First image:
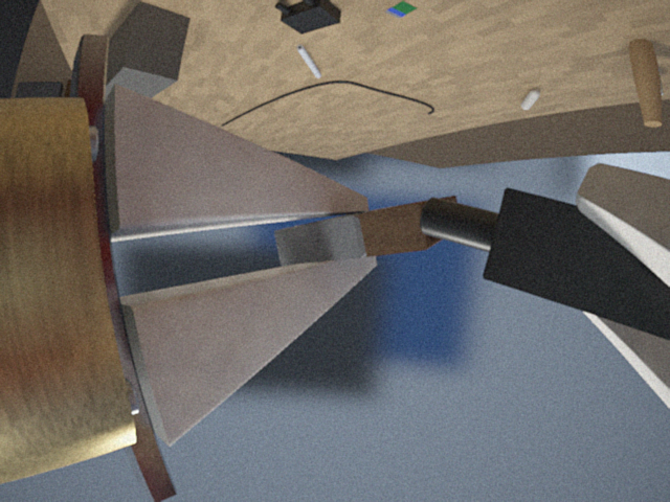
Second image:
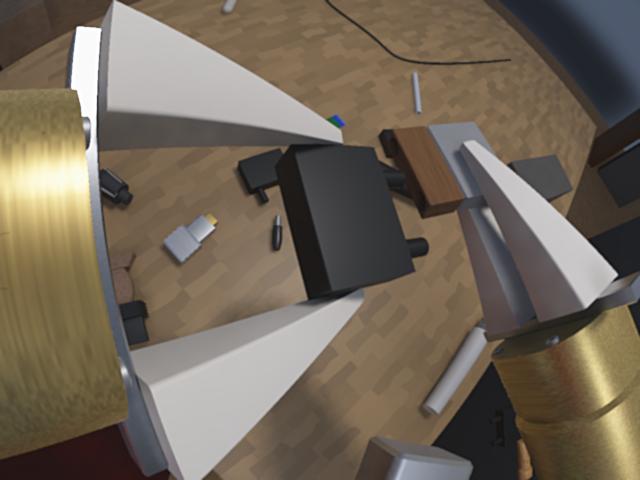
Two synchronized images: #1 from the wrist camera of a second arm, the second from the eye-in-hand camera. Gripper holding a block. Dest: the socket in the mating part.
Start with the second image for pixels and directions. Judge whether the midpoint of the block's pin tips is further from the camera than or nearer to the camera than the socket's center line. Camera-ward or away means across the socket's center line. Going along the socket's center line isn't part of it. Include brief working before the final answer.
The second image: leading end at [411, 211], socket at [406, 172]
The first image: leading end at [446, 220], socket at [444, 217]
Let g be the gap along the axis, d the offset away from the second image's camera, and s the offset downward in the second image
s ≈ 14.9 mm
In the second image it looks 0.7 mm out along the axis: 0.9 g + 0.44 d - 0.03 s = 0.7
In the first image it looks 0.6 mm across the axis (down is positive): -0.9 d - 0.43 s = 0.6
Solving: g = 5.1 mm, d = -7.8 mm
Final answer: nearer
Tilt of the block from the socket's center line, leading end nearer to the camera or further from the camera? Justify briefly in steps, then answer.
If it were straight, the block would be seen about 64° from end-on
It's seen about 43° from end-on
Its tail end leans 64 - 43 = 21° nearer to the camera, so its leading end points further from the camera
Final answer: further
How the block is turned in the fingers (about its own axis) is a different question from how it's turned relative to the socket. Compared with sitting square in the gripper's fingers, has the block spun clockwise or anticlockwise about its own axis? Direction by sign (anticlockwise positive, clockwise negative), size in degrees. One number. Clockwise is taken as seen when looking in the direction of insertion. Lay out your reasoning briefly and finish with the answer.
Across its leading end, its midline runs from [397, 171] to [425, 255]
Square in the fingers, that would run from [406, 166] to [415, 257]
So it's rolled about 18° anticlockwise
Final answer: +18
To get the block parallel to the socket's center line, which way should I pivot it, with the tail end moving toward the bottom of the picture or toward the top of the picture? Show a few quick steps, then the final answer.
Leading end at [411, 211]
30 mm back along its center line: [345, 217]
If it were straight, that would be at [333, 228]
The difference has a component of 10.3 px toward the top of the picture
At about 3.06 px/mm, that's 10.3 / 3.06 = 3.4 mm
Its tail end leans asin(3.4 / 30) = 7° that way, so its leading end points toward the bottom of the picture
Final answer: down
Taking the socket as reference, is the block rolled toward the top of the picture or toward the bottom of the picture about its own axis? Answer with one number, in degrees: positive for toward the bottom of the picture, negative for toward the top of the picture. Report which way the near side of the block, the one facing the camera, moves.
+11
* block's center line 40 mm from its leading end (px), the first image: [624, 272]
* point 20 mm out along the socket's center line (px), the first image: [518, 206]
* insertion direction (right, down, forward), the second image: [0.96, -0.21, 0.17]
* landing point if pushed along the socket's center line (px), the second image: [423, 209]
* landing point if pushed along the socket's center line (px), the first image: [425, 223]
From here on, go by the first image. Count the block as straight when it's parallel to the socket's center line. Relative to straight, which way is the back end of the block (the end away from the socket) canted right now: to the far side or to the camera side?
Camera side
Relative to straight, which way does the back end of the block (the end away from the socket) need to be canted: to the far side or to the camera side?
Far side
